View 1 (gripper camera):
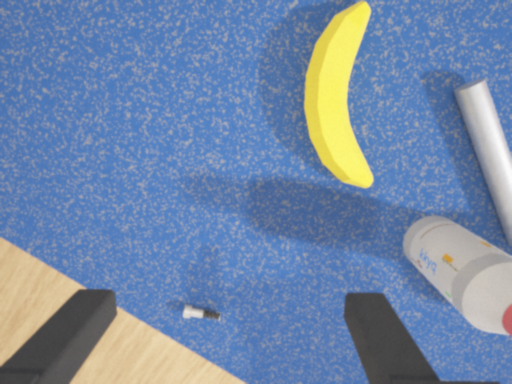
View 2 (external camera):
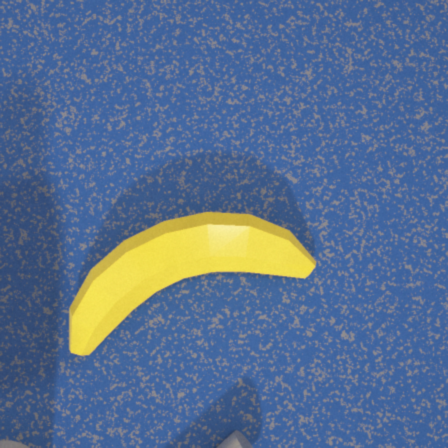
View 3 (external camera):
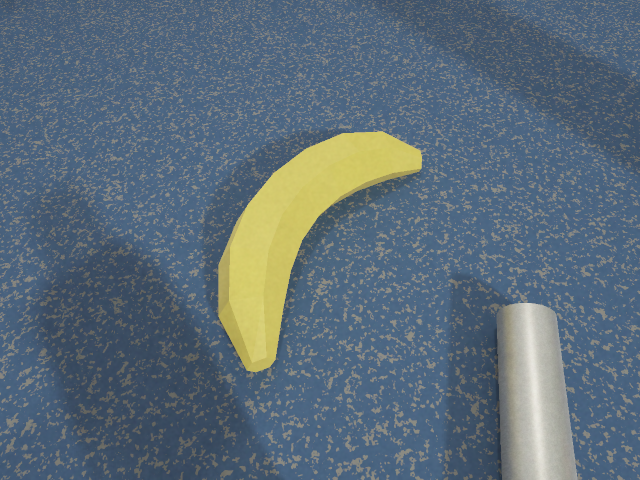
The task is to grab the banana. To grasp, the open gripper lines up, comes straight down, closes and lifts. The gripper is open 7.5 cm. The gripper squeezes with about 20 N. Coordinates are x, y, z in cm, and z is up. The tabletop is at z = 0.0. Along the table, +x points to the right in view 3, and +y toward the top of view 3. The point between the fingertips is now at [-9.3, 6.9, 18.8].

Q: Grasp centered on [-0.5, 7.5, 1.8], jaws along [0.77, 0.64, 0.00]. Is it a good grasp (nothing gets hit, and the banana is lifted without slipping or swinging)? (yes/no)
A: no
